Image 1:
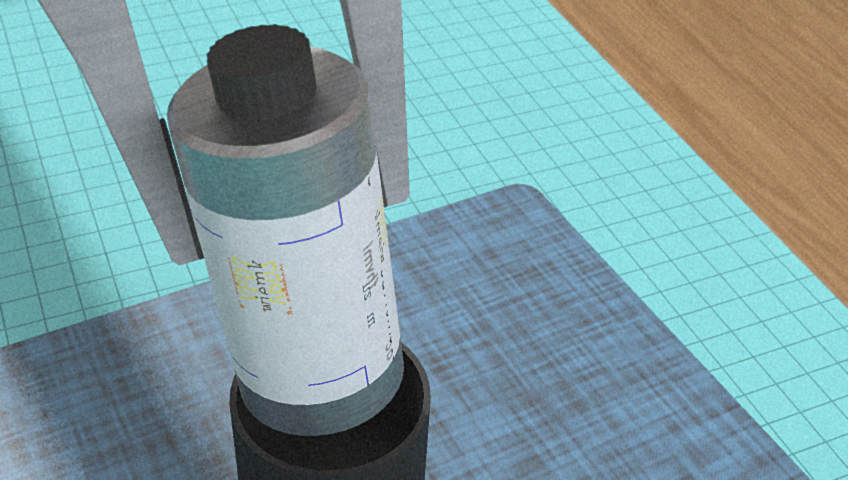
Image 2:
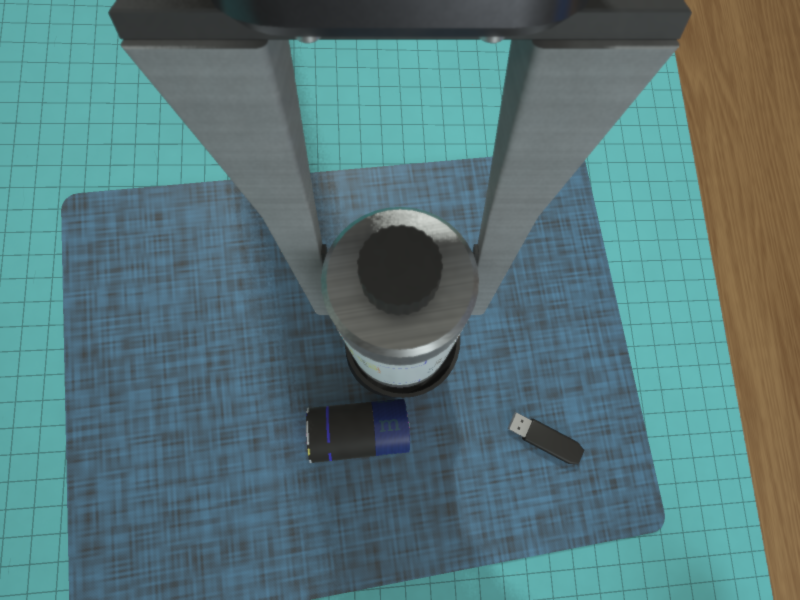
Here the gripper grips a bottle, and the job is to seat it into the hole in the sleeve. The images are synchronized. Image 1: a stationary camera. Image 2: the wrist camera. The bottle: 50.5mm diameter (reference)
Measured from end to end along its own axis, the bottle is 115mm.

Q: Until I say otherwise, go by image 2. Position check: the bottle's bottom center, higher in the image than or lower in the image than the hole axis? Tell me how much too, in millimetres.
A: 1.5 mm lower
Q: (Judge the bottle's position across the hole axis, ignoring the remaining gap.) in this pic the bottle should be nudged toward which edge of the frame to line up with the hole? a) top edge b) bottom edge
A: a
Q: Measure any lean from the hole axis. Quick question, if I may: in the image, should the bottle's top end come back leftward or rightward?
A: It should come back 6° rightward.
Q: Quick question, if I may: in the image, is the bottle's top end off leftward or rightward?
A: It is off 6° leftward.
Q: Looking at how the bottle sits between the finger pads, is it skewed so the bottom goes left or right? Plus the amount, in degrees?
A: 0 degrees
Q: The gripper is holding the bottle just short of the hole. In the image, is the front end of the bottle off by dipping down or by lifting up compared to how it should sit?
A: down
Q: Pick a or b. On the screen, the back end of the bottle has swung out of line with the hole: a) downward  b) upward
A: b
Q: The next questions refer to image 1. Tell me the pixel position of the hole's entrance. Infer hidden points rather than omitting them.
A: [330, 393]
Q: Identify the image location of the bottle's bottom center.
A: [322, 376]
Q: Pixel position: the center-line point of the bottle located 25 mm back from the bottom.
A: [311, 317]
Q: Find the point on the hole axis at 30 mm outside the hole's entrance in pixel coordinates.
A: [329, 327]
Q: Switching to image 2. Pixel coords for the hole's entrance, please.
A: [403, 338]
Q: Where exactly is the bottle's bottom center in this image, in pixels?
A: [400, 338]
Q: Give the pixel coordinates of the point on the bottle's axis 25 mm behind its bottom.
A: [400, 328]
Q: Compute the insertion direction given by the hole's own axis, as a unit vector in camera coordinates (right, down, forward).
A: [-0.10, 0.19, 0.98]
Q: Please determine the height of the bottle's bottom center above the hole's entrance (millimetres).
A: 10.8
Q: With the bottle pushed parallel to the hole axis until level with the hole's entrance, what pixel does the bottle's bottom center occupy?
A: [398, 340]
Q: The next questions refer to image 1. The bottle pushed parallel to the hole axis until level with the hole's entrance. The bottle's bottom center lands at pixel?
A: [323, 398]
